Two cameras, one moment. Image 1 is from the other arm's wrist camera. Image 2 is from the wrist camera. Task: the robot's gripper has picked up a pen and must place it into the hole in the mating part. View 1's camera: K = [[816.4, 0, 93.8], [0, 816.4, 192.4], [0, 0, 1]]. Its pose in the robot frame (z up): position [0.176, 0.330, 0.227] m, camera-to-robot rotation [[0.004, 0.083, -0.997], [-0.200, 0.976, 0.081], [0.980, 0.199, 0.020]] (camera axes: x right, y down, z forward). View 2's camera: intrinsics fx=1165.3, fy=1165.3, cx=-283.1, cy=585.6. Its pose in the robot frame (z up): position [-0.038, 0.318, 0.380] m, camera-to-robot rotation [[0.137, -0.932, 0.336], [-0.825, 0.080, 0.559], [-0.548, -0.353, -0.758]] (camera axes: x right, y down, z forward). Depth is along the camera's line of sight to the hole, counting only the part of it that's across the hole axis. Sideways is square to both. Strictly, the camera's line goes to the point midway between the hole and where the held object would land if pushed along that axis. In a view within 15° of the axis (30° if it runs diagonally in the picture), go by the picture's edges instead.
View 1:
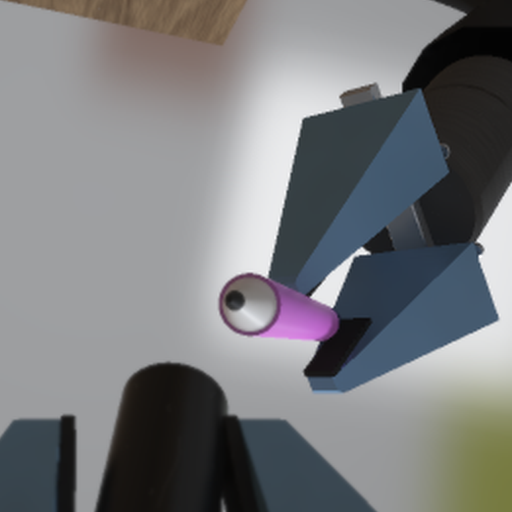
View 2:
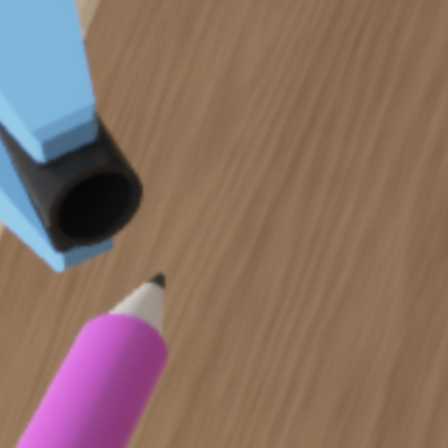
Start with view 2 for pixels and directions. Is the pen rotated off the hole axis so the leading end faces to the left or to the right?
right
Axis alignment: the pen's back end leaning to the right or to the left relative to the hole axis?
left
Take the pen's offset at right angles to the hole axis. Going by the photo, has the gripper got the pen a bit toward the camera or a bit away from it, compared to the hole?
A bit toward the camera, 5 mm.
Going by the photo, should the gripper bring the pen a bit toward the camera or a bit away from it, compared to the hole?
A bit away from the camera, 5 mm.
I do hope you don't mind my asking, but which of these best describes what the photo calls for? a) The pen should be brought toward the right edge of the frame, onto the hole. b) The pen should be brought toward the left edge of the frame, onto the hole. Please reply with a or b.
b
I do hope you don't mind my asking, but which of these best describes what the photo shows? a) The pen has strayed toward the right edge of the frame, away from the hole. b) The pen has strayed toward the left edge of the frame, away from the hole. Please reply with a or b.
a
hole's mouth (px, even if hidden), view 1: (174, 405)
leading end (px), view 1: (229, 299)
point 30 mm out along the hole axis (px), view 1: (192, 278)
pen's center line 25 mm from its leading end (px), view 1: (259, 306)
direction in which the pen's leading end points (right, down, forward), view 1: [-0.37, -0.17, -0.91]
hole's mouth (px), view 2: (95, 206)
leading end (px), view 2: (160, 276)
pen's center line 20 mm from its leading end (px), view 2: (110, 373)
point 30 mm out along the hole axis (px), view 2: (176, 344)
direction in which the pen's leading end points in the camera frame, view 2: [0.49, -0.70, 0.52]
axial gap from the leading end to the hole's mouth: 24 mm
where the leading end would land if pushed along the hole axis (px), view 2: (95, 170)
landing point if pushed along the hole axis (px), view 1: (221, 404)
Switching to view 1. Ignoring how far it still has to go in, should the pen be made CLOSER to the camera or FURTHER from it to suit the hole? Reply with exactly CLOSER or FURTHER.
FURTHER
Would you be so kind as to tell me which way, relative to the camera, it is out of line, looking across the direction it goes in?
Toward the camera
